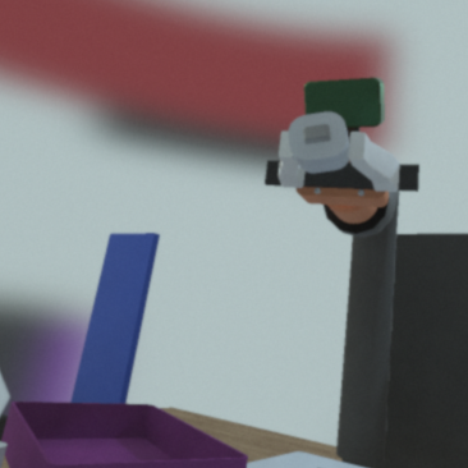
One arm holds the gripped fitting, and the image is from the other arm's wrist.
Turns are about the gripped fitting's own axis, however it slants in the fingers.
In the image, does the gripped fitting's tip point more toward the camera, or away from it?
toward
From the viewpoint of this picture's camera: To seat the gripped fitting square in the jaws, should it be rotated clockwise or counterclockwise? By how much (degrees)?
clockwise, 12°
